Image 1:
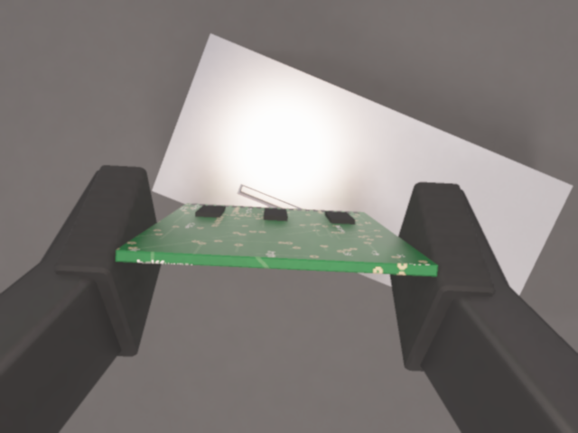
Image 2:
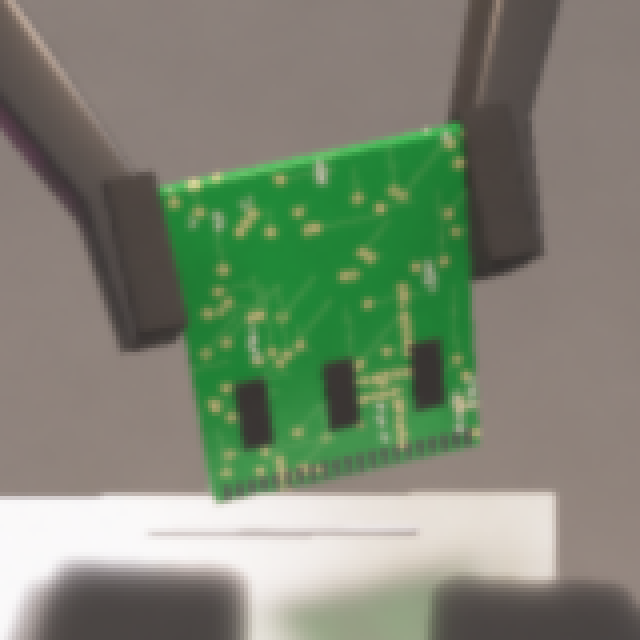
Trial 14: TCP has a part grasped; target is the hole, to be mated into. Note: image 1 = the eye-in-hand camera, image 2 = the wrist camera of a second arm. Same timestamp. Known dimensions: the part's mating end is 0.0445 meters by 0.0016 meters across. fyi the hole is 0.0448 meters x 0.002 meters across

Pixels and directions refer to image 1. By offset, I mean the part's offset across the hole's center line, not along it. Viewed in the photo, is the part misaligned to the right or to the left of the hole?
Left

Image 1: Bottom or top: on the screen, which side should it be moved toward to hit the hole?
bottom

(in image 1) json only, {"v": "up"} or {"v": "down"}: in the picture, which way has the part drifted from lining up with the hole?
{"v": "up"}

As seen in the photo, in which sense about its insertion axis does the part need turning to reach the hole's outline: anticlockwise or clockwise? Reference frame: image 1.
clockwise
